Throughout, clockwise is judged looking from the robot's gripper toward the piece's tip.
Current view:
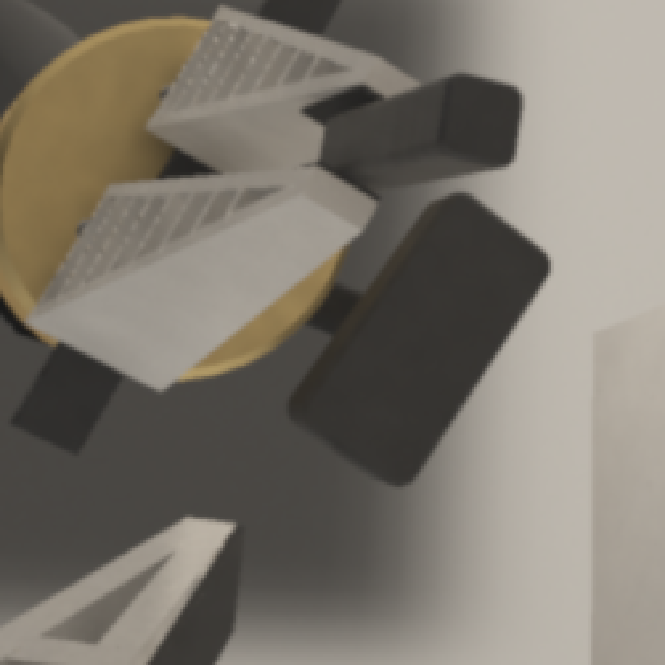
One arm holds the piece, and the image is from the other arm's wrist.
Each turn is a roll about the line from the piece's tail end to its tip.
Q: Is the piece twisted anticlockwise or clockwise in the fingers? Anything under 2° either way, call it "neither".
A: Clockwise
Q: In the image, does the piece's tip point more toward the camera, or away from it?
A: Toward
